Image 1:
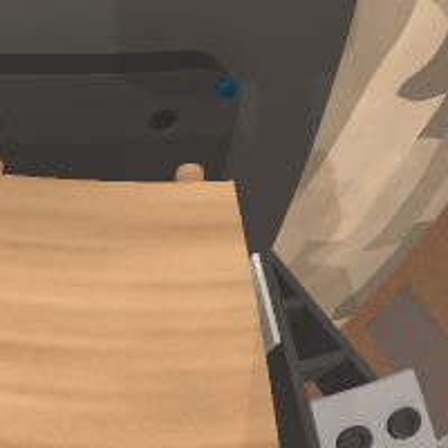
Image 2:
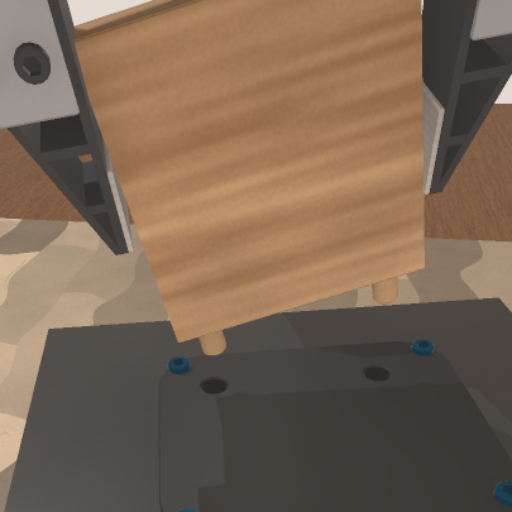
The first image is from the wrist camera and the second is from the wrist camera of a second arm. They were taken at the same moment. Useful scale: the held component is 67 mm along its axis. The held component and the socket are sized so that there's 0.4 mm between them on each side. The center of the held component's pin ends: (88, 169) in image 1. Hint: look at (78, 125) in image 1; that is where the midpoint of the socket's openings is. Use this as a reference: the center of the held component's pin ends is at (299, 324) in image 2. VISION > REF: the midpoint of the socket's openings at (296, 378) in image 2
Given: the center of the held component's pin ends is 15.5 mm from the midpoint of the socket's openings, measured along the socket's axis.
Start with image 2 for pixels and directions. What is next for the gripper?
Swing the held component's rear end 11° right and 5° away from the camera, pivoting on its leading end. Roll it 4° clockwise, as seen from its rear end. Then guide it straight in.
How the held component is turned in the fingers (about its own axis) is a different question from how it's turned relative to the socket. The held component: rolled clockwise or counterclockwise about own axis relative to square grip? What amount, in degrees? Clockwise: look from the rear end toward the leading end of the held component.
0°
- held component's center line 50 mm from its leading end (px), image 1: (65, 392)
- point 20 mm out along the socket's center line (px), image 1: (91, 184)
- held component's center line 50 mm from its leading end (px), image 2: (257, 95)
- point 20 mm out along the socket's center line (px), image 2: (300, 307)
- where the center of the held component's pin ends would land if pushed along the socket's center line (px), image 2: (296, 378)
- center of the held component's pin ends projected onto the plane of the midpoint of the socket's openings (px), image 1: (78, 124)
